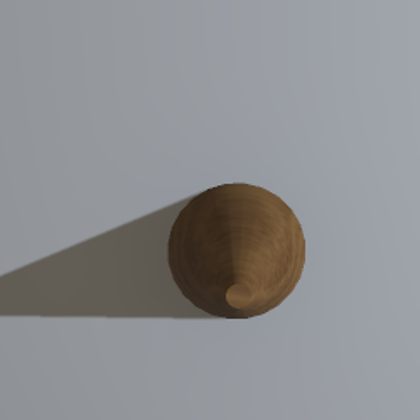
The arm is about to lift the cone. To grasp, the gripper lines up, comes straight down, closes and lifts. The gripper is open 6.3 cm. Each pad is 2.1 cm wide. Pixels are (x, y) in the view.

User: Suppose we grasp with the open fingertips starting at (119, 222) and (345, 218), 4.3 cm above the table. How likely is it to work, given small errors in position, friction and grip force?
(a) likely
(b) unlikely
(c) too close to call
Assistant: c
